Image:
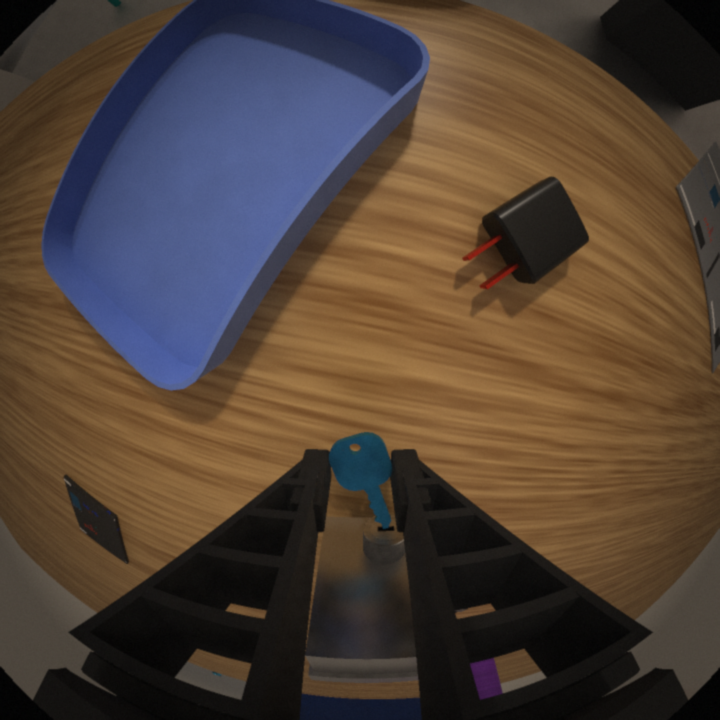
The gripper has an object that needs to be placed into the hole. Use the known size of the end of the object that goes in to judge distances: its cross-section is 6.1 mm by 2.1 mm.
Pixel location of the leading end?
(385, 526)

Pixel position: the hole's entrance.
(385, 528)

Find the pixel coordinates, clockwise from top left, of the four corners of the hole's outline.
(377, 526), (394, 526), (394, 531), (377, 531)

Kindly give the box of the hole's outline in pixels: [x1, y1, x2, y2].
[377, 526, 394, 531]

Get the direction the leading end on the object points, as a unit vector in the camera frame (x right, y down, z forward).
[0.32, 0.94, 0.09]

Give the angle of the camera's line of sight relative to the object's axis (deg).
53.0°

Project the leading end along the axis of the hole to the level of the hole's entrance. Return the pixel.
(385, 531)

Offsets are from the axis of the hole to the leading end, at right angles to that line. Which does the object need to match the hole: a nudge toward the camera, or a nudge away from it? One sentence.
It needs a nudge away from the camera.

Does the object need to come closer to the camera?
No.

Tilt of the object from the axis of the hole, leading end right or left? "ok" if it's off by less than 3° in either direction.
Right

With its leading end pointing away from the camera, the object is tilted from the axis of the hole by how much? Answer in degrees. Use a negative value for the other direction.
-9.0

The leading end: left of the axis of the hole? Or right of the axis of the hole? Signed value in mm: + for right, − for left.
-0.2
